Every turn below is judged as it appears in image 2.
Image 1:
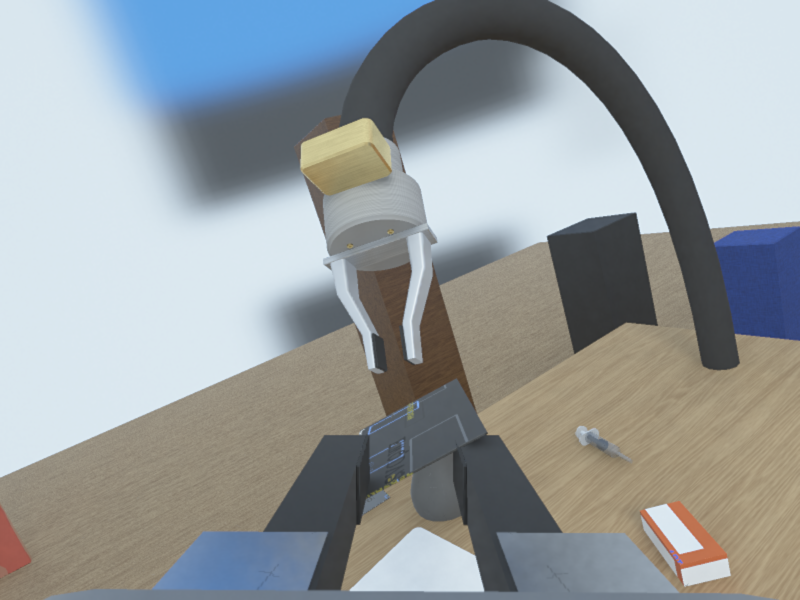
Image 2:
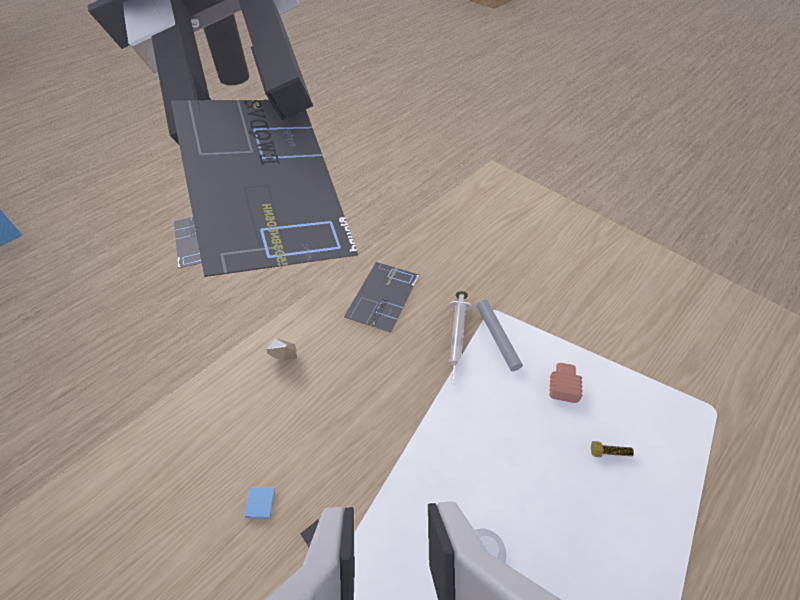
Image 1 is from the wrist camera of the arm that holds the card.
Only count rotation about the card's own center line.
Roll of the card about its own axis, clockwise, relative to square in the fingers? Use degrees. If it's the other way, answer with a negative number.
28.2

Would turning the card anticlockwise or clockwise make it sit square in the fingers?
anticlockwise
